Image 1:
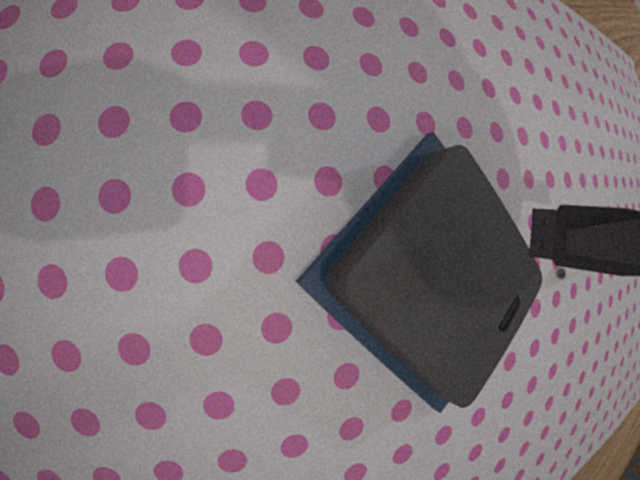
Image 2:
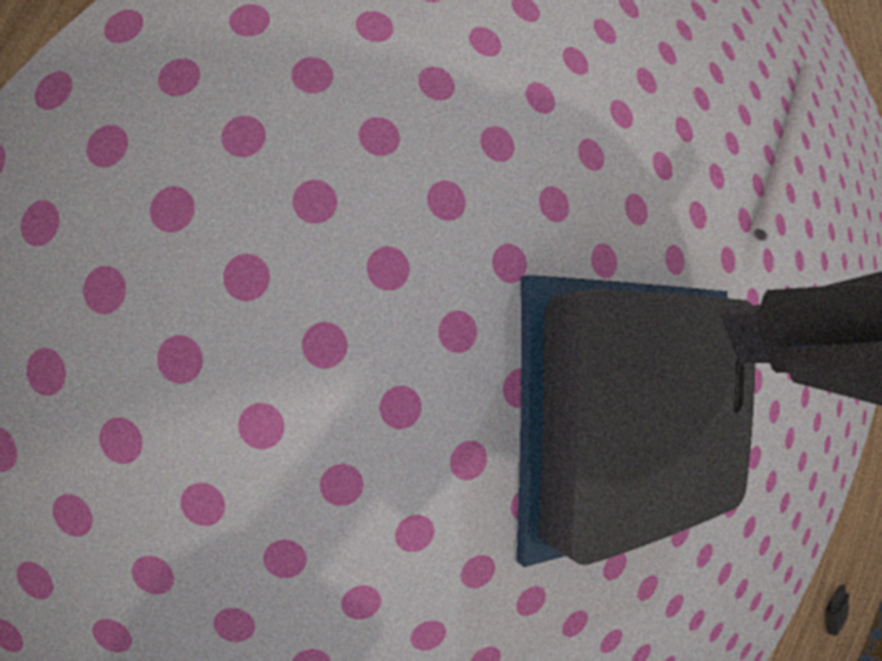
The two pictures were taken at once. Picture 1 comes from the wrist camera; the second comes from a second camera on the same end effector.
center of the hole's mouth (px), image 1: (510, 314)
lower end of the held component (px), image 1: (533, 232)
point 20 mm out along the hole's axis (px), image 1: (559, 323)
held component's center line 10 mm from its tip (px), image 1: (563, 235)
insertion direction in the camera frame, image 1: [-0.41, 0.01, 0.91]
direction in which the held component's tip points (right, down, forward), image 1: [-0.50, -0.09, 0.86]
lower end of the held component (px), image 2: (732, 332)
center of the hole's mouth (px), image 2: (739, 386)
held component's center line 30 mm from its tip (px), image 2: (867, 330)
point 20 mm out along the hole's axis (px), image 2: (804, 391)
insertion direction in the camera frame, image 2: [-0.41, 0.01, 0.91]
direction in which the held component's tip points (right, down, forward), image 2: [-0.54, 0.02, 0.84]
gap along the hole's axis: 13.7 mm
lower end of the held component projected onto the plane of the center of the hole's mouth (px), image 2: (684, 332)
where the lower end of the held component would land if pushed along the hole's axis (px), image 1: (499, 233)

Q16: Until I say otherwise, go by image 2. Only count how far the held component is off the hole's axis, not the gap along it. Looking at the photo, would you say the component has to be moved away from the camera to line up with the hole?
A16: Yes

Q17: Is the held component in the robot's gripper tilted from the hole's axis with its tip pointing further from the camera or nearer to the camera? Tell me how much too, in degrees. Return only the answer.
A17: nearer, 9°

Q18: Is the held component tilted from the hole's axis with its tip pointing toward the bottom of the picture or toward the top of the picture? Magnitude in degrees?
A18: down, 1°

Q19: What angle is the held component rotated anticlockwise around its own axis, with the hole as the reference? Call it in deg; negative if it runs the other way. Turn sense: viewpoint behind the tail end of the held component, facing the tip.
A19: 44

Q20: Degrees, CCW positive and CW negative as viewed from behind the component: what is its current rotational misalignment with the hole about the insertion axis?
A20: 44°
